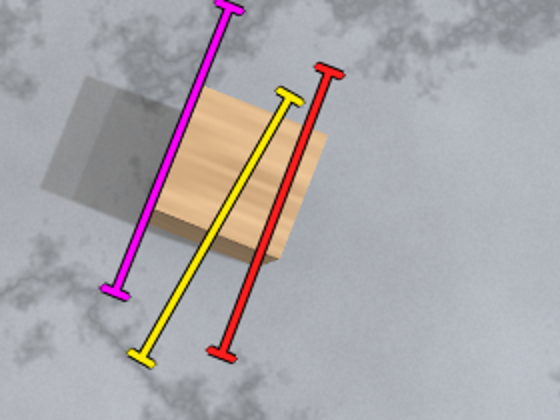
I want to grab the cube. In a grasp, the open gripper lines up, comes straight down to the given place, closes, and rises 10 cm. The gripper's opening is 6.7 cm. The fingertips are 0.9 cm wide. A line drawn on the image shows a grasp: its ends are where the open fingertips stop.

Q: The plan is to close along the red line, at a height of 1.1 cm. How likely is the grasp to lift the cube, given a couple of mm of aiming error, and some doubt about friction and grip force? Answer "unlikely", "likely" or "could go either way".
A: likely
